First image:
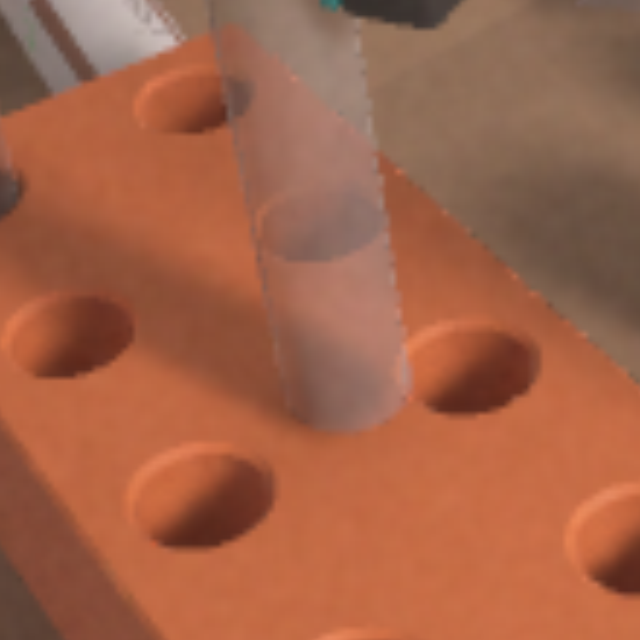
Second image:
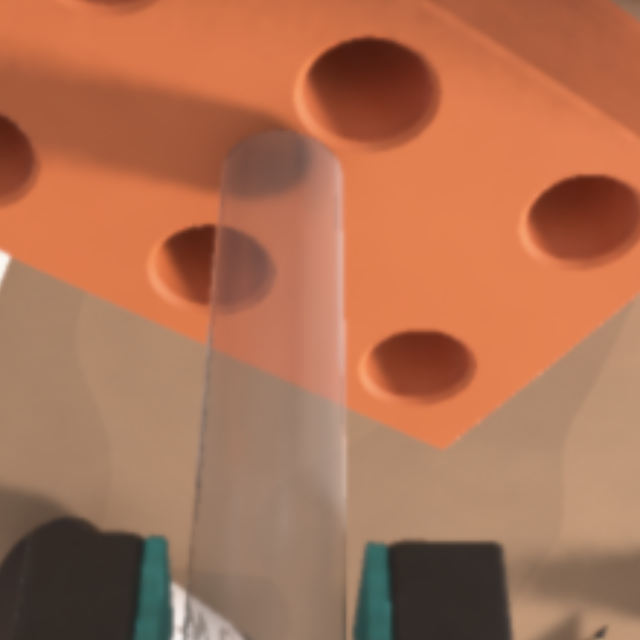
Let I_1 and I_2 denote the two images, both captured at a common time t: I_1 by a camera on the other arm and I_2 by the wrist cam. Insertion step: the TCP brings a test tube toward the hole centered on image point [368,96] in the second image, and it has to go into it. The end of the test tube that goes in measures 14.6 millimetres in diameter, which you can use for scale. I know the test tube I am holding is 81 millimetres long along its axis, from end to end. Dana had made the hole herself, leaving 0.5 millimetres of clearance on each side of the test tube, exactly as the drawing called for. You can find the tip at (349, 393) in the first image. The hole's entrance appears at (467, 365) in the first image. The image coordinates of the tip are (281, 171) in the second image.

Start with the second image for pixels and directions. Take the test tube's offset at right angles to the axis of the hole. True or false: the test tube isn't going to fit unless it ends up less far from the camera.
True
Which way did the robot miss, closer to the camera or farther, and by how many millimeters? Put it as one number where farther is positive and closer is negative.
+10 mm
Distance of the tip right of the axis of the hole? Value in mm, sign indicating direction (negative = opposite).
-10
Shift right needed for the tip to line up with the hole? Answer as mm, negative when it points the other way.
10
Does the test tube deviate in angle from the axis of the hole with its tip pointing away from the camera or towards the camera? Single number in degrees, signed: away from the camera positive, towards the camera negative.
-1
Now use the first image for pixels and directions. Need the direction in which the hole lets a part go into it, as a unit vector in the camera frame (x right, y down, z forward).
[0.03, 0.77, 0.64]
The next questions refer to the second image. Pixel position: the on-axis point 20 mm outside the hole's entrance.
(374, 208)
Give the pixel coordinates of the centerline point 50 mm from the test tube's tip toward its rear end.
(269, 523)
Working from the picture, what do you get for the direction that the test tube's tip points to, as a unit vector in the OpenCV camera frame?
[0.04, -0.73, 0.68]
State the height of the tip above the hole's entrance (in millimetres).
2 mm
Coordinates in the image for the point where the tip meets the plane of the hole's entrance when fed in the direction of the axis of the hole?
(282, 163)
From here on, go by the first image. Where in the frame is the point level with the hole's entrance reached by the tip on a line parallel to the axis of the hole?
(350, 403)
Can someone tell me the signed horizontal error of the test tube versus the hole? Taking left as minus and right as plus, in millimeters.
-14 mm
